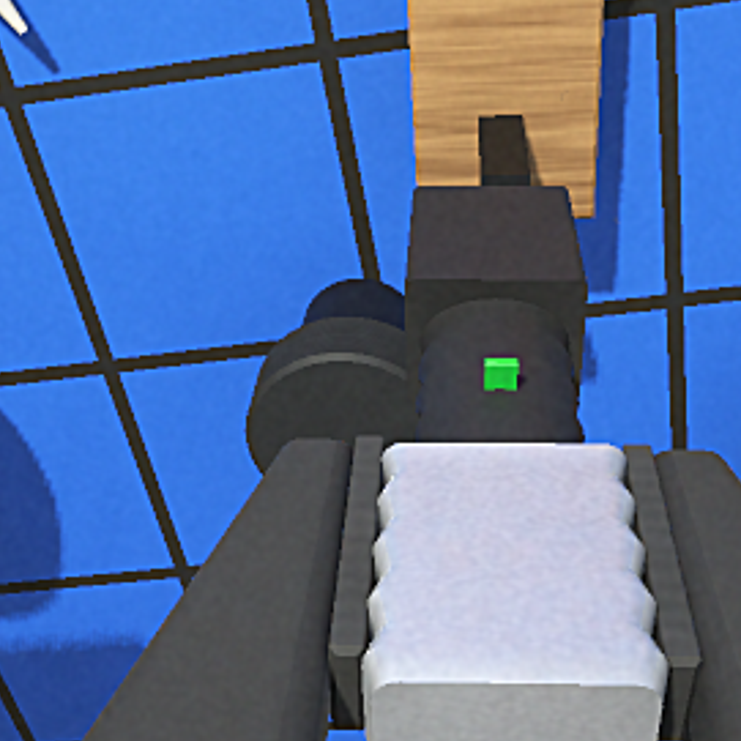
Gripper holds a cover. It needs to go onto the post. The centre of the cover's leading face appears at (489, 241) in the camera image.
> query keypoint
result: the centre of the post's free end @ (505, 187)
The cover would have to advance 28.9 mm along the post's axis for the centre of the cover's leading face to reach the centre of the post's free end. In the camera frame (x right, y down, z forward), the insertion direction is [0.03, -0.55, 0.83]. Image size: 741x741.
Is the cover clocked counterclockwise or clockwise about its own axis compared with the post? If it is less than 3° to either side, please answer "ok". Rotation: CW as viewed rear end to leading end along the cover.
ok

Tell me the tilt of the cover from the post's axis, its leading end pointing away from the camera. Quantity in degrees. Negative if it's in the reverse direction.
0

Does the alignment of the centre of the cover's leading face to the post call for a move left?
no

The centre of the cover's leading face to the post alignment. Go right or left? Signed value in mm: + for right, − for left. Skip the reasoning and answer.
3

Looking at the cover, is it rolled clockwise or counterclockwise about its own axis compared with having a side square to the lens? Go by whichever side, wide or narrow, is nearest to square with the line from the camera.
clockwise

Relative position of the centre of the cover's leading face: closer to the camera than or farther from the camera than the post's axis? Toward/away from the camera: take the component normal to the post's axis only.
closer

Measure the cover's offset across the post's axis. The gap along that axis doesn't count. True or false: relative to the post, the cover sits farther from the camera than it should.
False

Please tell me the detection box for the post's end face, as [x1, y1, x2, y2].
[480, 174, 530, 200]

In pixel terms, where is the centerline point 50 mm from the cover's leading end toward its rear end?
(502, 513)

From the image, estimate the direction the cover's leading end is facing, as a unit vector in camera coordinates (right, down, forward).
[0.03, -0.55, 0.83]

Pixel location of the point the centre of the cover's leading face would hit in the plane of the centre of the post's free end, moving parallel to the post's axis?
(484, 150)

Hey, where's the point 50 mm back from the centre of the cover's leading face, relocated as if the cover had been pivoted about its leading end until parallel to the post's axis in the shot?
(502, 513)
